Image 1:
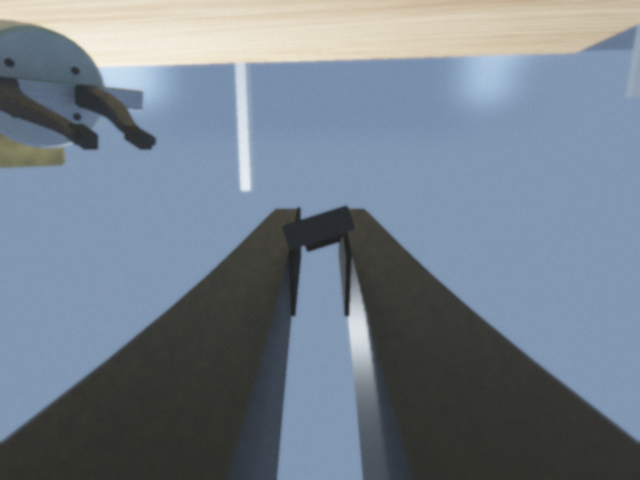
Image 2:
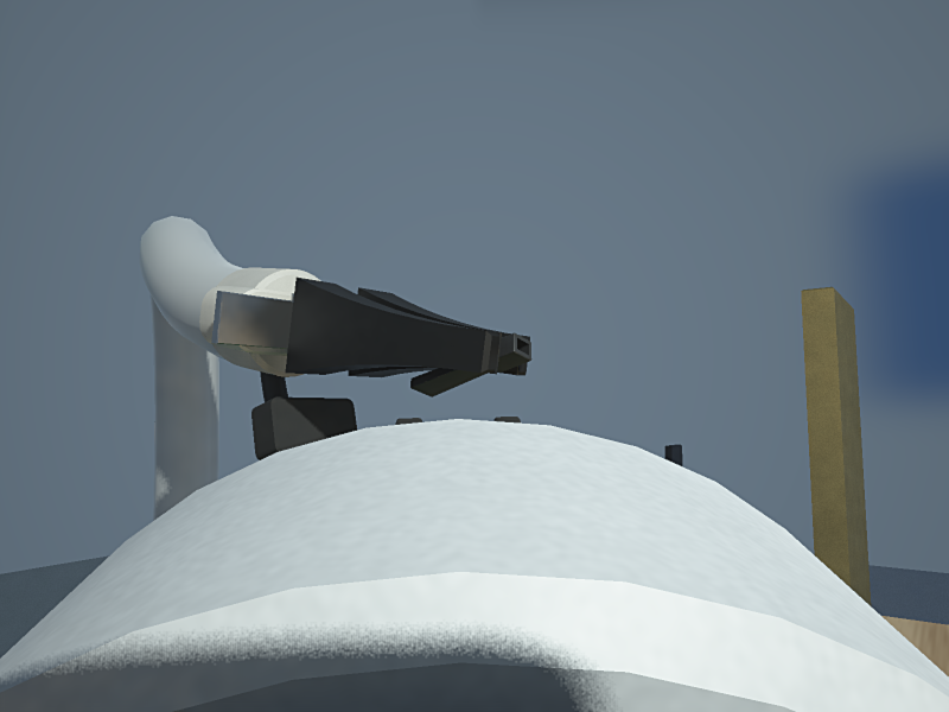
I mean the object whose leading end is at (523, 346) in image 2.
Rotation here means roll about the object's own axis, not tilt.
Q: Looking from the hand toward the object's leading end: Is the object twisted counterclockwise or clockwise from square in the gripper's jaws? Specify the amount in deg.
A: 18 deg counterclockwise
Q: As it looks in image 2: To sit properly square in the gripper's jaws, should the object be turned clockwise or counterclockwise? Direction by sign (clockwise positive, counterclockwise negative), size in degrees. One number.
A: -18
